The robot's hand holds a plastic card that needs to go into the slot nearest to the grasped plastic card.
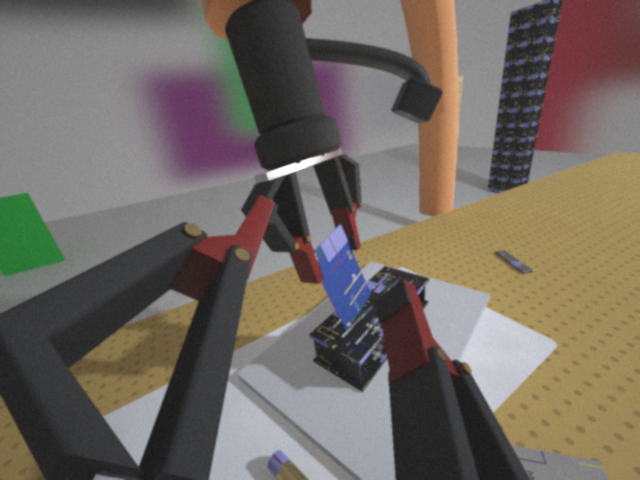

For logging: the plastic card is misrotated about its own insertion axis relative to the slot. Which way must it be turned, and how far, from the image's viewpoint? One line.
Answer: clockwise 4.6 degrees

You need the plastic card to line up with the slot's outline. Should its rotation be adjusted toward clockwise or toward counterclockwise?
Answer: It should be adjusted toward clockwise.

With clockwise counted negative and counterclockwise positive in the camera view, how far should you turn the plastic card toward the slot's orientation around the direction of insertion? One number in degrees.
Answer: -4.6°

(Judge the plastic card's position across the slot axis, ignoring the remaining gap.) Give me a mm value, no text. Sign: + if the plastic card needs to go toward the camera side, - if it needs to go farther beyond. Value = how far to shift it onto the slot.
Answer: -2.7

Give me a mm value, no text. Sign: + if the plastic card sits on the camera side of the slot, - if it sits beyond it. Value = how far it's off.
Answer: 2.7

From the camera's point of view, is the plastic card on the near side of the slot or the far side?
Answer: The near side.

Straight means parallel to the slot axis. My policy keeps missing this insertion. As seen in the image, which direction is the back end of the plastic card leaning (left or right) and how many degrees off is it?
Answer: Left, 17.5 degrees

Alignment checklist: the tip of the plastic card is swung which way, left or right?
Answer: right
